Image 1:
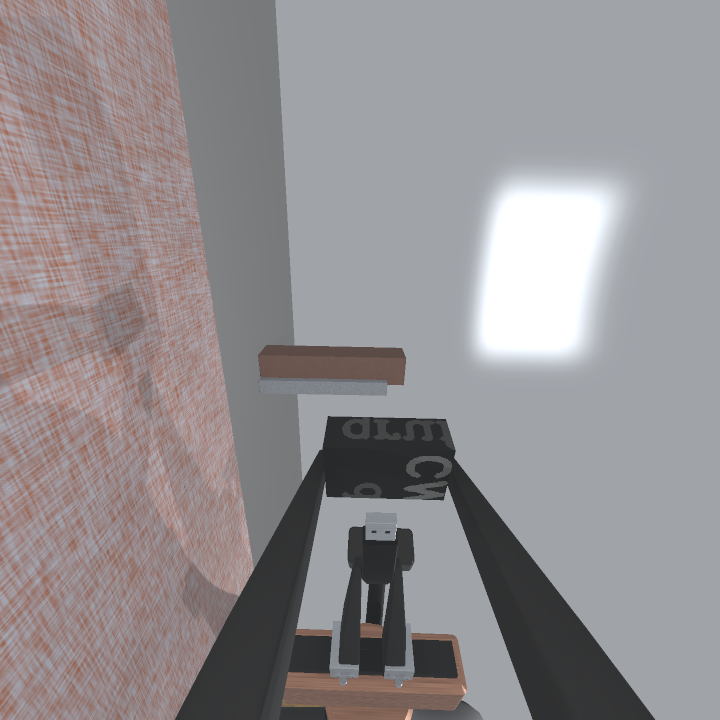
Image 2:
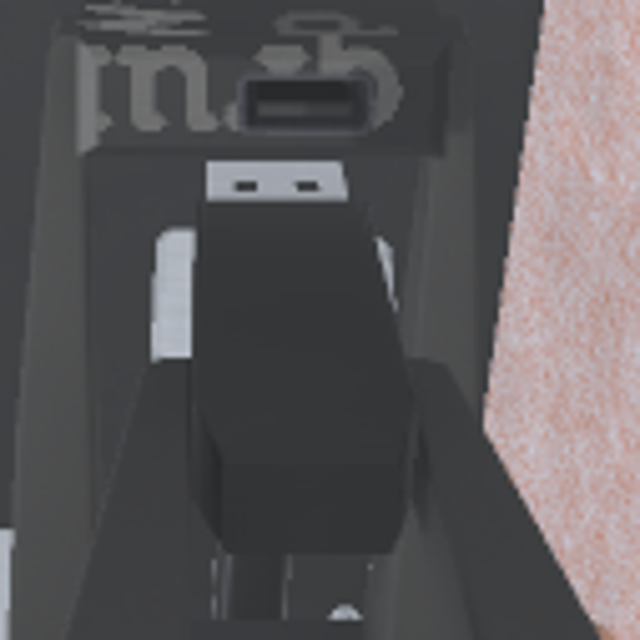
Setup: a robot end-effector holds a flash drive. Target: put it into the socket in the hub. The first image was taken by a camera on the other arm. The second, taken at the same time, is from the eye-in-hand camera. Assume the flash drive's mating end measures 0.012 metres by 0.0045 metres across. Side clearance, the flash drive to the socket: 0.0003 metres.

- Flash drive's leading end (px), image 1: (381, 517)
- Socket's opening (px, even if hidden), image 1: (371, 484)
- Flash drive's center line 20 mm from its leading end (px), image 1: (379, 545)
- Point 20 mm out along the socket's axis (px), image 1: (370, 517)
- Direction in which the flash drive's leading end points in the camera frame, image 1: [0.01, -0.85, -0.52]
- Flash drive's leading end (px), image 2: (272, 182)
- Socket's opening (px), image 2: (305, 104)
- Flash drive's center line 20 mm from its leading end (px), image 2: (285, 291)
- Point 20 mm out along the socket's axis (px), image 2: (320, 185)
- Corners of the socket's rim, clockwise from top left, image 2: (244, 80), (368, 81), (366, 128), (243, 127)
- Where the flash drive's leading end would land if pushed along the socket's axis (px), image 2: (263, 98)
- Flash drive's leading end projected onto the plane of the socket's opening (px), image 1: (383, 483)
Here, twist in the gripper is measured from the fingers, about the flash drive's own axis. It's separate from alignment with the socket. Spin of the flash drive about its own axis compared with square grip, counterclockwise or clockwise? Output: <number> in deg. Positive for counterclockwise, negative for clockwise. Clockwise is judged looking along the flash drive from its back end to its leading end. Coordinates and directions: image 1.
0
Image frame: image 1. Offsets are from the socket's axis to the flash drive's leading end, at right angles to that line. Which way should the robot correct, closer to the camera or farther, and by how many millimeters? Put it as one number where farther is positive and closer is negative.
-0.9 mm
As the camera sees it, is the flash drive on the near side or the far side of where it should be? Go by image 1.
the far side
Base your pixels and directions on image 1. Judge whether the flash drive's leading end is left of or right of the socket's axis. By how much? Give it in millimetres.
4.3 mm right
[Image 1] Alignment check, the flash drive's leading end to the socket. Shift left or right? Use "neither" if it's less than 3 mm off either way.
Left
